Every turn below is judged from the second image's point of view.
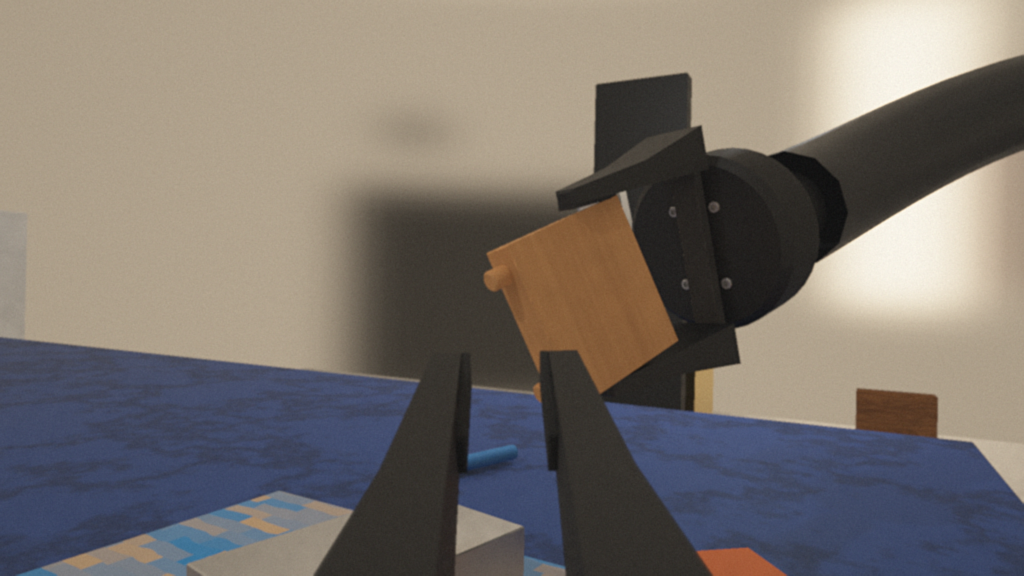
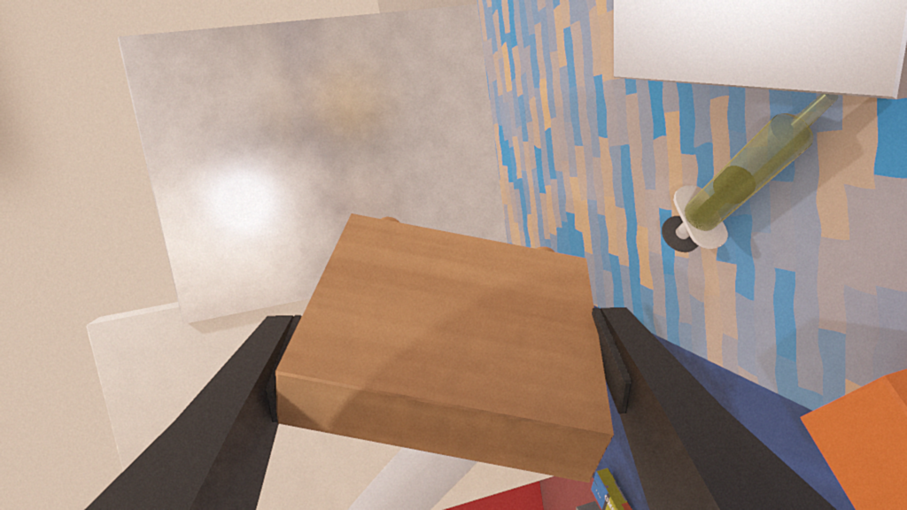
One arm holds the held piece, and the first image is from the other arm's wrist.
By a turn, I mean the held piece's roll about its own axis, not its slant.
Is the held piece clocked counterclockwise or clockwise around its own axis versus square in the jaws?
clockwise

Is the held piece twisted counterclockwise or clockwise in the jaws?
clockwise
